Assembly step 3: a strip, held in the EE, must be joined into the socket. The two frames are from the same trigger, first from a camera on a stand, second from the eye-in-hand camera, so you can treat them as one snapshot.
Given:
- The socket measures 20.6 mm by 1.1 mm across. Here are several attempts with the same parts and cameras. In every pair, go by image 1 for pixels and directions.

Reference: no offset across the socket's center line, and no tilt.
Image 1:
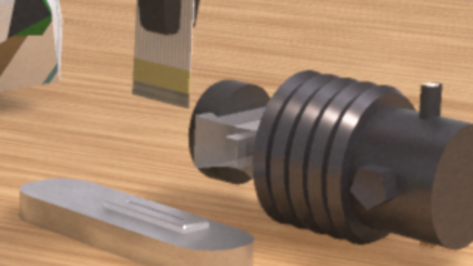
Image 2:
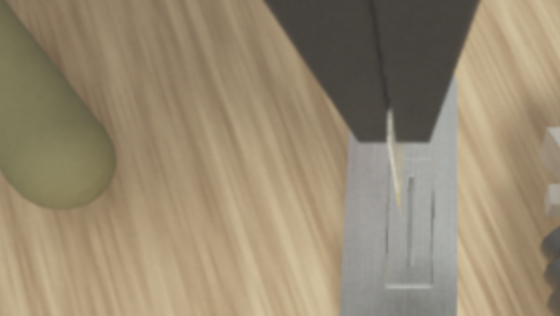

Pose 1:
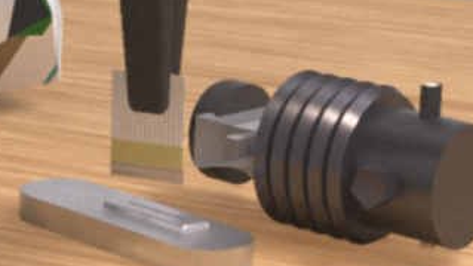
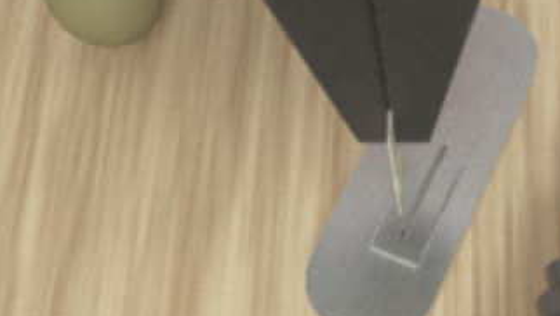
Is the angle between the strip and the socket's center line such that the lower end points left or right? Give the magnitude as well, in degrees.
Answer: Right, 1°
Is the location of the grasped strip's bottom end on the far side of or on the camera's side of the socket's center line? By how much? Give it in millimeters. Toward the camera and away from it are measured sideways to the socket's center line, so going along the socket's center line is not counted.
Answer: Camera's side, 3.2 mm
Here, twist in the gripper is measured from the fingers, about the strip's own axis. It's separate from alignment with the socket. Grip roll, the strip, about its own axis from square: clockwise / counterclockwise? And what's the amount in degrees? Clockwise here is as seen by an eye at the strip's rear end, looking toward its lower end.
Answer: 0°
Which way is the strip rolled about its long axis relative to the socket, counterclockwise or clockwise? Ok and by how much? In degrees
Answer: Counterclockwise, 23°
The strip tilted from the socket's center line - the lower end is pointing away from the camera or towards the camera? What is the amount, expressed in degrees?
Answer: Away, 1°
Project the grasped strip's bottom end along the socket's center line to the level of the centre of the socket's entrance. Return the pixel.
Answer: [145, 212]
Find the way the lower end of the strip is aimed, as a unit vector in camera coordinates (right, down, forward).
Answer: [0.00, 0.99, 0.13]

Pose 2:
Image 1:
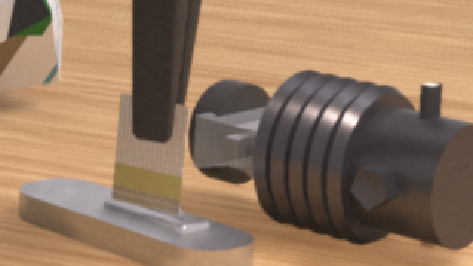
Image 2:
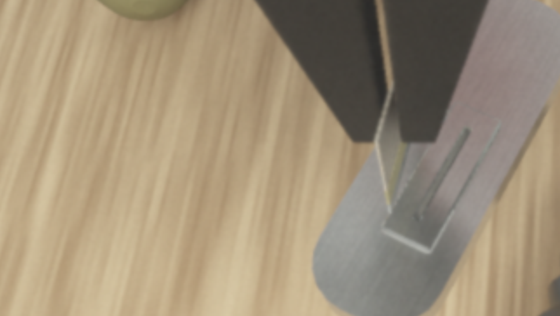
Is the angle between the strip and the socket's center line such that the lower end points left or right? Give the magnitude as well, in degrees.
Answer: Left, 2°
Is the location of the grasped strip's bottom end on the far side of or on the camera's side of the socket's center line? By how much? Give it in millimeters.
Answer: Camera's side, 6.5 mm
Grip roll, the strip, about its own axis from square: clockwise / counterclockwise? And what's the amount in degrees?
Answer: Clockwise, 13°
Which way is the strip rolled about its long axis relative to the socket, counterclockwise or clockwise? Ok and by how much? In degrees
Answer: Counterclockwise, 14°
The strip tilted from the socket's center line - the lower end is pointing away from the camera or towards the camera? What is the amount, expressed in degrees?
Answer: Towards, 1°
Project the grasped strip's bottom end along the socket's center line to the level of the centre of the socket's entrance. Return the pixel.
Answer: [145, 216]
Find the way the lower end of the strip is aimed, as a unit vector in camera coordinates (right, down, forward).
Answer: [-0.07, 0.99, 0.11]

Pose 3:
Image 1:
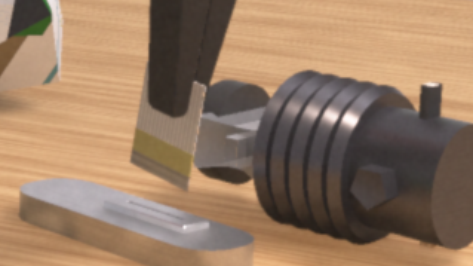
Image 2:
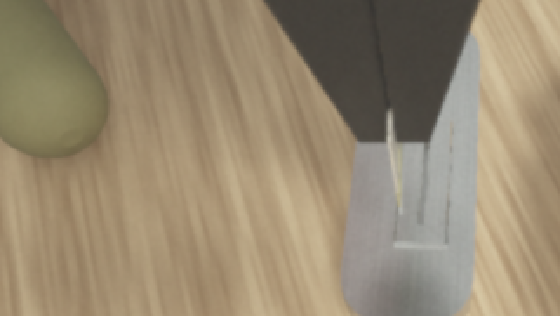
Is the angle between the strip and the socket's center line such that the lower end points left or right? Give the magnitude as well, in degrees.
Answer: Left, 7°
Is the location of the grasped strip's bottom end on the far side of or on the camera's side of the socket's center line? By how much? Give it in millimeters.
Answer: Camera's side, 5.3 mm
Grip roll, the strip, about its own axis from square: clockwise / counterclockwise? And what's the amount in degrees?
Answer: 0°
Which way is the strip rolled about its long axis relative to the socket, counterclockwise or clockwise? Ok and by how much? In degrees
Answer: Counterclockwise, 2°
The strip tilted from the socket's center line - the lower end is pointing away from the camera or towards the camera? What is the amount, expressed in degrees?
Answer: Away, 7°
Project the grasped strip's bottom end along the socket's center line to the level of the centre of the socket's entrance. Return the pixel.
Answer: [156, 215]
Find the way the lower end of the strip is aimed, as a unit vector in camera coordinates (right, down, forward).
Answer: [-0.13, 0.96, 0.24]

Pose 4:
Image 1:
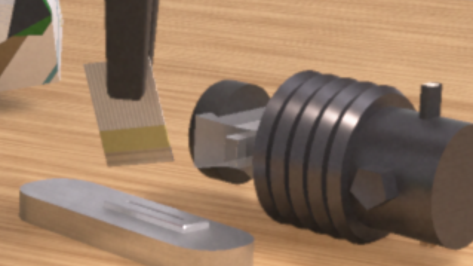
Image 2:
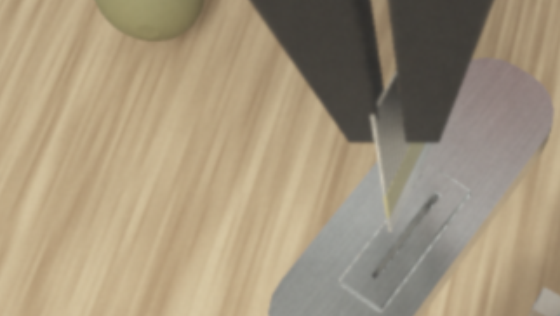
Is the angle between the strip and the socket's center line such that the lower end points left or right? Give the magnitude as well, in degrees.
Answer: Right, 16°
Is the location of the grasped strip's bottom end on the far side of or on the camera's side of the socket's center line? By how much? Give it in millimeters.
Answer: Far side, 2.0 mm
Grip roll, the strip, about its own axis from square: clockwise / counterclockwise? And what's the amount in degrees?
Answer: Clockwise, 19°
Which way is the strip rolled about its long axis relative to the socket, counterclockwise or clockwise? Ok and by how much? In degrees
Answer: Counterclockwise, 16°
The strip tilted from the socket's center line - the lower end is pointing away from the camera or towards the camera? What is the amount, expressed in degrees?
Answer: Towards, 1°
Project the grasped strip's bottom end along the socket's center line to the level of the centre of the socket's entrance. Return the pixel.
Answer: [138, 206]
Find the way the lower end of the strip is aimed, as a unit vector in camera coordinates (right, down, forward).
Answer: [0.24, 0.97, 0.07]
